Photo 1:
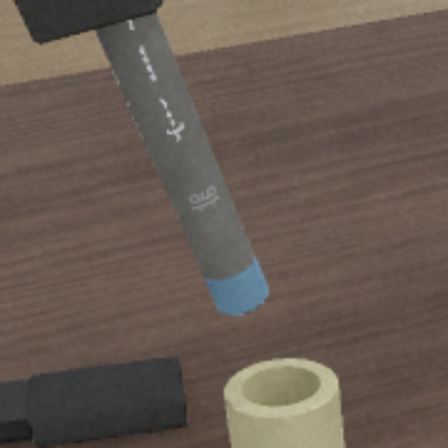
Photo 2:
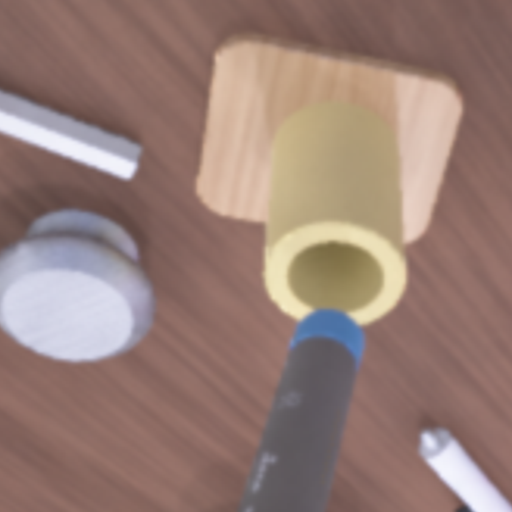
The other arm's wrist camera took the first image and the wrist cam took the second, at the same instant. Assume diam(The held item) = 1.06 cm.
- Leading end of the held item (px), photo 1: (244, 302)
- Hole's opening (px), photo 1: (280, 385)
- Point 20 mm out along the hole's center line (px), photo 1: (269, 295)
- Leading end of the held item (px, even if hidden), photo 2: (330, 334)
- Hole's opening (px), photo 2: (335, 278)
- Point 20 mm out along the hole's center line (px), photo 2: (335, 363)
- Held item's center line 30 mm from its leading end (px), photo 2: (298, 452)
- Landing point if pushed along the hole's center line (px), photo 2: (331, 255)
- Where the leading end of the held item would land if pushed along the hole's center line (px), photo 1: (256, 386)
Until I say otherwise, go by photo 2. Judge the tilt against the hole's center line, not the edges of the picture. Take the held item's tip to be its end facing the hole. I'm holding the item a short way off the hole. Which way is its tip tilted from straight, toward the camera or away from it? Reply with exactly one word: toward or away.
away
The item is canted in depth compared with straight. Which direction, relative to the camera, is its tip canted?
Away from the camera
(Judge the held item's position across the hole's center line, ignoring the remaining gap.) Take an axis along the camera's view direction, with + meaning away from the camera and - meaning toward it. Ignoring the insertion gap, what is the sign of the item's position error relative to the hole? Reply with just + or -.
-
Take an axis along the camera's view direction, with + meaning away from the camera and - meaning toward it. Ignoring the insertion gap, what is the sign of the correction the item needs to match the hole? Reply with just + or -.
+
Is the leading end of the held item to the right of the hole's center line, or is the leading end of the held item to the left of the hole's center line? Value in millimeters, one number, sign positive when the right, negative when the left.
-0.7
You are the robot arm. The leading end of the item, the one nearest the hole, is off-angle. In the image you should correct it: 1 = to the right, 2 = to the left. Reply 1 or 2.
2
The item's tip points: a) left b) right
b
